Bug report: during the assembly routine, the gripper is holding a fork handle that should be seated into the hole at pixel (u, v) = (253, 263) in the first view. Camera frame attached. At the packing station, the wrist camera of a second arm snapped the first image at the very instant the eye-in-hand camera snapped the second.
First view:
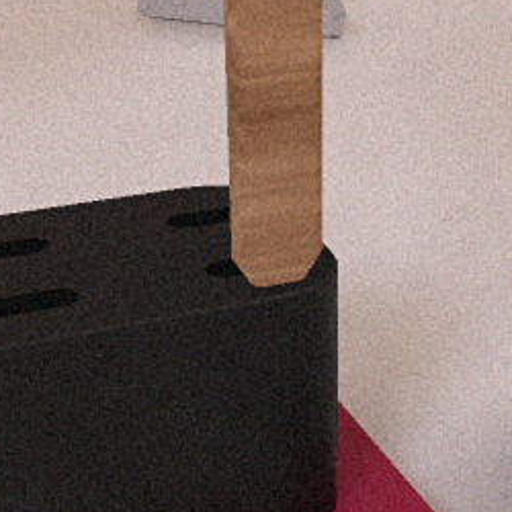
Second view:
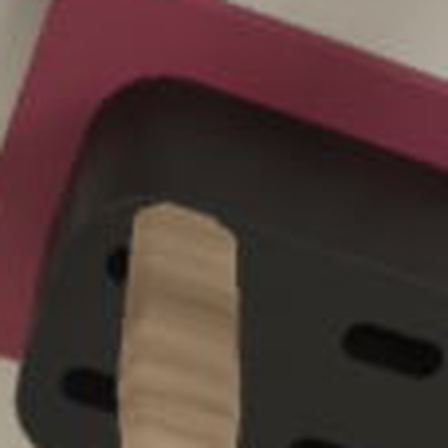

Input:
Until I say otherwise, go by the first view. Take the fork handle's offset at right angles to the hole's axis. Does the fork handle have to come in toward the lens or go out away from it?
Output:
out

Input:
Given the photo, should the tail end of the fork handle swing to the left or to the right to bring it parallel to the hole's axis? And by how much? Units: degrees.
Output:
0 degrees

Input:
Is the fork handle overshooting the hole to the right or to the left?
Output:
right

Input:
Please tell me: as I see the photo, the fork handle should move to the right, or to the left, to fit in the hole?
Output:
To the left
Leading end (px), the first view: (278, 279)
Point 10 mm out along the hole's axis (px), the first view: (252, 196)
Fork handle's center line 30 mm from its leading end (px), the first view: (274, 57)
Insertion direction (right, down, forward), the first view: [0.02, 0.93, 0.38]
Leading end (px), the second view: (185, 218)
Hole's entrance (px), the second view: (159, 275)
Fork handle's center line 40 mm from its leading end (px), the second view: (179, 405)
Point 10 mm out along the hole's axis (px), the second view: (157, 317)
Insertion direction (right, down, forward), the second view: [-0.01, -0.46, 0.89]
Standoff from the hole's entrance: 1.6 mm
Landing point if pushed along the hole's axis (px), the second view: (185, 212)
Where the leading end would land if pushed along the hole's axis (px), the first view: (278, 290)
